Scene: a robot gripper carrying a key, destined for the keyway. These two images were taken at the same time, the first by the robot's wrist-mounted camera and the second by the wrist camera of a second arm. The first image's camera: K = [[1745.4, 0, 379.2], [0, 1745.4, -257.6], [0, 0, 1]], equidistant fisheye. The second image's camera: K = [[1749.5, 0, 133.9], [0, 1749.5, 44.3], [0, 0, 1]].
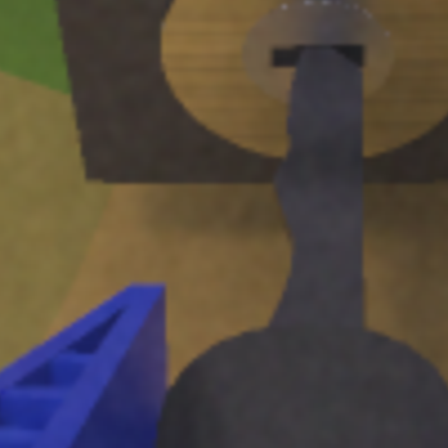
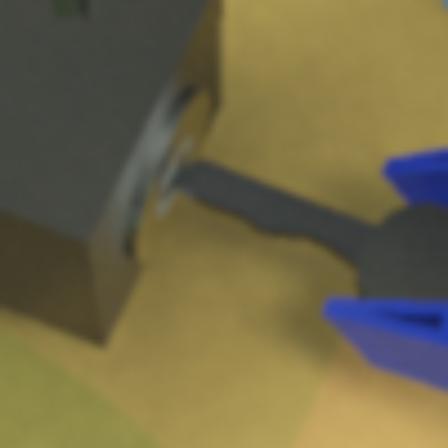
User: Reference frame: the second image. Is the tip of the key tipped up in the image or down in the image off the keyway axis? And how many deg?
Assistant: 0°

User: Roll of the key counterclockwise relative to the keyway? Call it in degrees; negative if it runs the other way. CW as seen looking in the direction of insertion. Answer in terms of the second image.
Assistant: 0
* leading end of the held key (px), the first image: (317, 57)
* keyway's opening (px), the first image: (317, 56)
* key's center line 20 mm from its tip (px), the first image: (314, 213)
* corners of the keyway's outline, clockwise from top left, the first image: (270, 45), (364, 45), (365, 66), (271, 66)
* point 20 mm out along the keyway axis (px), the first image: (314, 211)
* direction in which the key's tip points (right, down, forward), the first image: [-0.01, -0.56, 0.83]
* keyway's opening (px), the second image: (174, 176)
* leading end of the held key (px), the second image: (175, 176)
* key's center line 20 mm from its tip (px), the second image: (285, 219)
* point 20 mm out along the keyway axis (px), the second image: (285, 218)
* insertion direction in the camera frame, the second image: [-0.91, -0.33, 0.24]
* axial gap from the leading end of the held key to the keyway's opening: 0 mm
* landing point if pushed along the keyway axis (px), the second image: (174, 176)
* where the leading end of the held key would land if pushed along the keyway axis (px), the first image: (317, 56)
